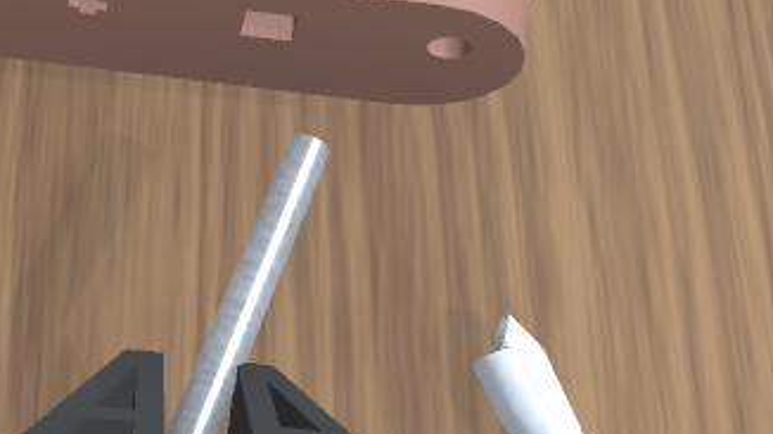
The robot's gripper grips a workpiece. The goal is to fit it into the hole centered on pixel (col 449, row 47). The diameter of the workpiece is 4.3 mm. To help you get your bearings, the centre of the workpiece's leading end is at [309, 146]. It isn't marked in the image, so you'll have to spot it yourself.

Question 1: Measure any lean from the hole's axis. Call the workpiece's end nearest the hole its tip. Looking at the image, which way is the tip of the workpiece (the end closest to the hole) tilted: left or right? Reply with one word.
right
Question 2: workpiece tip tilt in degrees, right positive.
16
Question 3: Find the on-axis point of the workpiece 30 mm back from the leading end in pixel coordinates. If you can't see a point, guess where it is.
[201, 409]
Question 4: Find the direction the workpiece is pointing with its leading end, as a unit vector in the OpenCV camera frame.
[0.38, -0.77, 0.51]
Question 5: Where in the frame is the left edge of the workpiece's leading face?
[290, 140]
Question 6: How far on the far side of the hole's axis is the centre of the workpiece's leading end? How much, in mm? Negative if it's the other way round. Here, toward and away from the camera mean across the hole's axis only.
7.1
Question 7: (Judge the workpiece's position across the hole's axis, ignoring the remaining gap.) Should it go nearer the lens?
Yes
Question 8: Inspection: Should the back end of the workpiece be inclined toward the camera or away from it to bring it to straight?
The back end should be inclined 7° away from the camera.
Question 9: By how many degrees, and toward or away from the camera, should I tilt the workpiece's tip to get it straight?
7 degrees, toward the camera.
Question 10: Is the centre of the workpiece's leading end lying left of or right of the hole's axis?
Left
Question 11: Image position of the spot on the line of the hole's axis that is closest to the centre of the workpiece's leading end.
[449, 123]
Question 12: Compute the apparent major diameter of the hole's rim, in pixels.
45 px
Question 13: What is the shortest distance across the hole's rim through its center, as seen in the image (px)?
21 px
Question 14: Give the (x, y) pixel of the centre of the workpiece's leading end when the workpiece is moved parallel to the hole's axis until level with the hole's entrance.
[314, 73]
